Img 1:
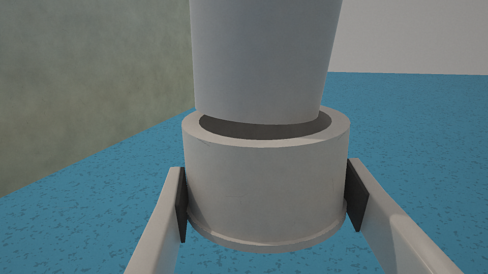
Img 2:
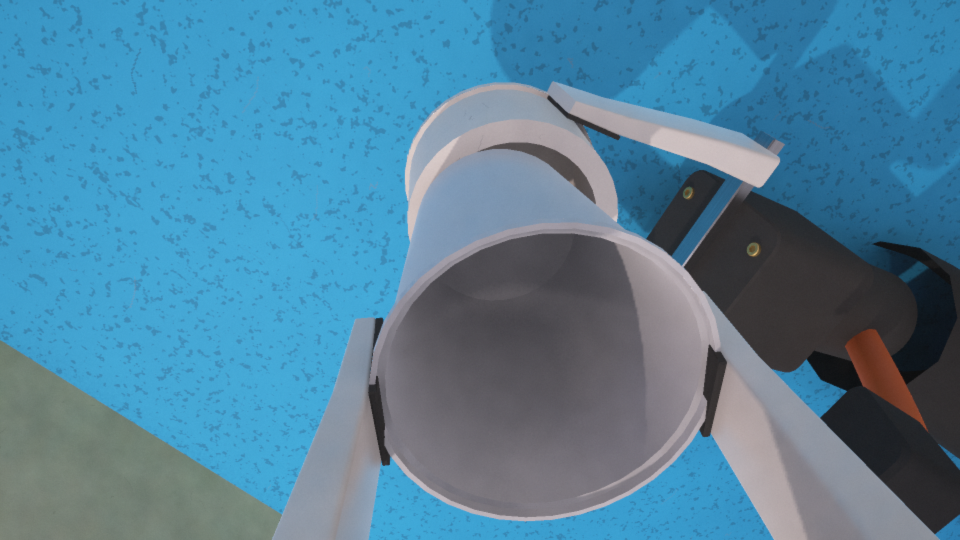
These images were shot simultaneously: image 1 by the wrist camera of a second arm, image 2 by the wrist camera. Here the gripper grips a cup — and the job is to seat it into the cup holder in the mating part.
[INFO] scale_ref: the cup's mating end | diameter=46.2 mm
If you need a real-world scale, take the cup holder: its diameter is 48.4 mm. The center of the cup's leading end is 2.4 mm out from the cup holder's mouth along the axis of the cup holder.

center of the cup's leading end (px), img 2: (497, 229)
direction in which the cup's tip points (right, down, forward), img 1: [-0.06, 0.96, 0.29]
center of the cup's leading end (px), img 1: (256, 109)
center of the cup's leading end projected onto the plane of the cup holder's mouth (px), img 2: (496, 225)
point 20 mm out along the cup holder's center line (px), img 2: (523, 256)
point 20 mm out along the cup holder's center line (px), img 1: (264, 62)
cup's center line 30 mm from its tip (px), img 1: (262, 25)
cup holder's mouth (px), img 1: (264, 117)
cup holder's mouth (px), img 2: (513, 223)
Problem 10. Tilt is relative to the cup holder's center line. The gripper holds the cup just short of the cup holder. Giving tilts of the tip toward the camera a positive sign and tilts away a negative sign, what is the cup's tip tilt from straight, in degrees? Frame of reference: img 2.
-5°
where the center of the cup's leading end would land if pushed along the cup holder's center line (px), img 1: (256, 115)
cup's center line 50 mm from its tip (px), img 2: (523, 312)
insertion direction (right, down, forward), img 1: [0.02, 0.94, 0.33]
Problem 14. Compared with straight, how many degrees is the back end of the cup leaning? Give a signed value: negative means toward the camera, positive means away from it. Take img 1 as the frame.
+3°
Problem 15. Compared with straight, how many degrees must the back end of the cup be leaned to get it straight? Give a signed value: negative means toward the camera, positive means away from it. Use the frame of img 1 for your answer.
-3°
